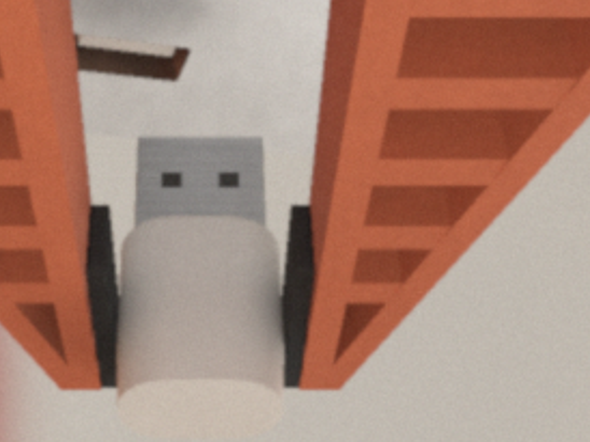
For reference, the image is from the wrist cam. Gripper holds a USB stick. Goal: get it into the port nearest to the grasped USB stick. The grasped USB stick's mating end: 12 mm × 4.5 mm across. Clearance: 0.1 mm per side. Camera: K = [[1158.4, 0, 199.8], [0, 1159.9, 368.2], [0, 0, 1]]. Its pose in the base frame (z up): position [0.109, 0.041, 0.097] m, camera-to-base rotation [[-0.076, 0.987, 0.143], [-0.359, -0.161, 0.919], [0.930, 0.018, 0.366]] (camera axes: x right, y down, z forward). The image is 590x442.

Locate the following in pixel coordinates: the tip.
(200, 151)
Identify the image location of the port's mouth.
(126, 58)
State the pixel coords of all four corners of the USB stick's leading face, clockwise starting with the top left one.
(137, 135), (263, 135), (261, 167), (139, 167)
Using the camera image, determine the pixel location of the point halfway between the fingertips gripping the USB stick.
(200, 357)
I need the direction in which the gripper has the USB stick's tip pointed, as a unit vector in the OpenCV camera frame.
[0.00, -0.85, 0.53]
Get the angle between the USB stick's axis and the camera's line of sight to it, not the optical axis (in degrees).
47.1 degrees
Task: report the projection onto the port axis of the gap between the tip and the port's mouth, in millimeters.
10.1 mm
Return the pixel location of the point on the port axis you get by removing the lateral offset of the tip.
(140, 138)
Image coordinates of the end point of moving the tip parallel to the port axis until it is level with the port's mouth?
(183, 73)
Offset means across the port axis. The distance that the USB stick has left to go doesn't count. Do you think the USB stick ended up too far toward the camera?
No
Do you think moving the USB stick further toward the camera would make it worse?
No
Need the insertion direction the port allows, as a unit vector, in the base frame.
[-0.78, 0.62, 0.00]
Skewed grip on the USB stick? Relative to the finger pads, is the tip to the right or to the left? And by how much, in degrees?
0.0 degrees
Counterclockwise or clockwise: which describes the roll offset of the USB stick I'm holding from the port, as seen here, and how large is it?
Counterclockwise, 19.0°.
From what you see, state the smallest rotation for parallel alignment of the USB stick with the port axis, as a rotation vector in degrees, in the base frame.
[-6, -8, 1]
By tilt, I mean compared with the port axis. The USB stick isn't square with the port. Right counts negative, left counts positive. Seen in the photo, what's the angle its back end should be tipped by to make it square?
-9.0°
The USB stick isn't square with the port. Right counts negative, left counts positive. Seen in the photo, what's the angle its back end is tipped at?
9.0°
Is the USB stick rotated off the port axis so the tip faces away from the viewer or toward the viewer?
away
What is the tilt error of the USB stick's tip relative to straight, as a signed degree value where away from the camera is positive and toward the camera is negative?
+5.3°
